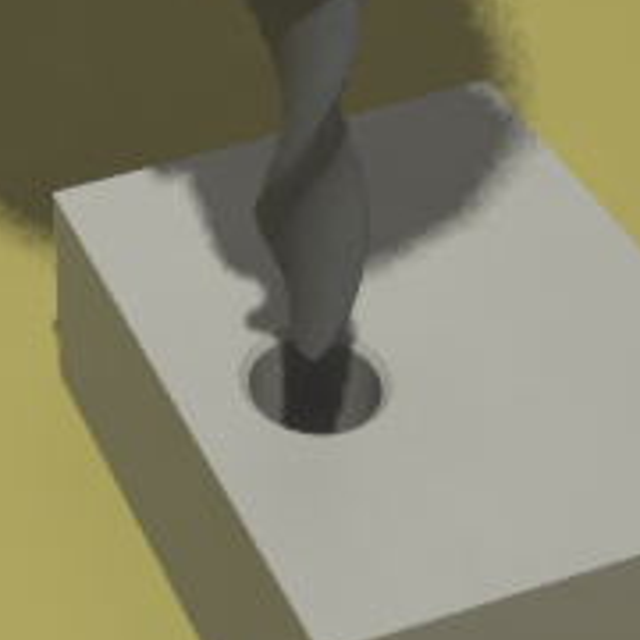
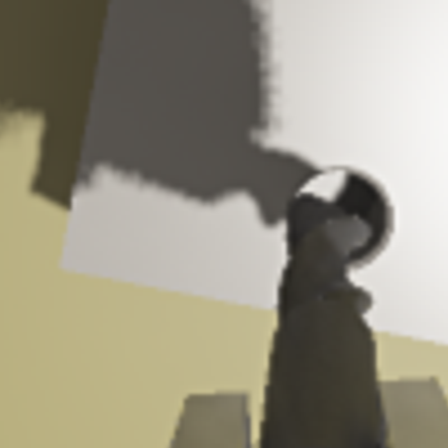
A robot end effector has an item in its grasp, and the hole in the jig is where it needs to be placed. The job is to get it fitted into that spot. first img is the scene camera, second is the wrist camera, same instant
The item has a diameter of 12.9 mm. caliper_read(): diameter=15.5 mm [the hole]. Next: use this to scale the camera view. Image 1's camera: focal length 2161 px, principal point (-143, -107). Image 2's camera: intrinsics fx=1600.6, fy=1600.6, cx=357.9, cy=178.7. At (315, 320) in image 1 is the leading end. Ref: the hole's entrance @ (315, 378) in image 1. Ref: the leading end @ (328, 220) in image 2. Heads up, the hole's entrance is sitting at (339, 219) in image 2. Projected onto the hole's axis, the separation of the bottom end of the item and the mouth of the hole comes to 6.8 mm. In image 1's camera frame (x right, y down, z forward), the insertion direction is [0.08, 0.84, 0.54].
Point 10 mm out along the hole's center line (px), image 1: (318, 316)
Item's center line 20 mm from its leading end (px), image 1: (310, 189)
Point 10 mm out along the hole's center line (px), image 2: (342, 234)
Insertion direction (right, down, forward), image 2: [-0.05, -0.20, 0.98]
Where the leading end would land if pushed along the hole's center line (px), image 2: (326, 210)
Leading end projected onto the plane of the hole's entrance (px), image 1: (313, 363)
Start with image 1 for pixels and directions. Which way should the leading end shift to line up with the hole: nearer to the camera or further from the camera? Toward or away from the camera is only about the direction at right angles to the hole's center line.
Nearer
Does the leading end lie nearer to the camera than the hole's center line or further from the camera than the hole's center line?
Further
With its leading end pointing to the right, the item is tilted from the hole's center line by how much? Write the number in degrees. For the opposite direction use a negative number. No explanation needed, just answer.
+4
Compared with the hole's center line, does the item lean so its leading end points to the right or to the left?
Right
